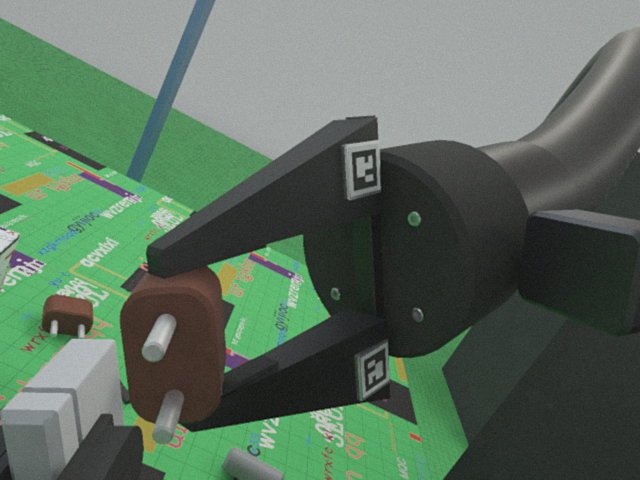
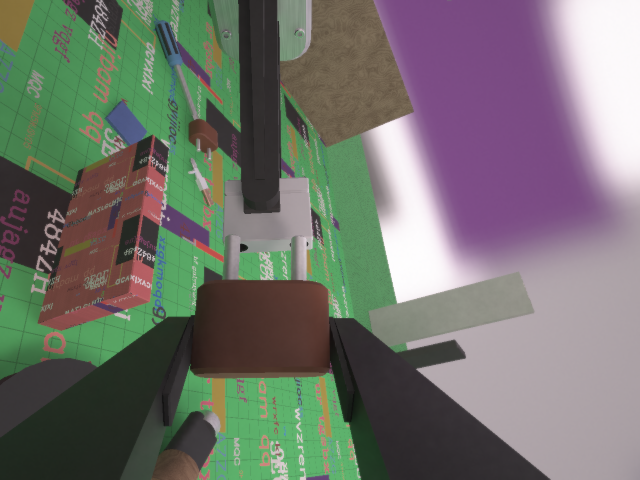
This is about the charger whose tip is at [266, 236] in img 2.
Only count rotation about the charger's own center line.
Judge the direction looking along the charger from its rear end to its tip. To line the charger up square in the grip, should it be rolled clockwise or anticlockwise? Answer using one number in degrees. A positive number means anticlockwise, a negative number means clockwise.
-2.7
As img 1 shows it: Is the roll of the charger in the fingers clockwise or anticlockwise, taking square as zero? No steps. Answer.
clockwise
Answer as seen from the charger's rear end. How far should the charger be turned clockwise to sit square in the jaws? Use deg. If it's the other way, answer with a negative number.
2.7
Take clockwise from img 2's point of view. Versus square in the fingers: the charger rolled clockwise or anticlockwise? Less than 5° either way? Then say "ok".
ok
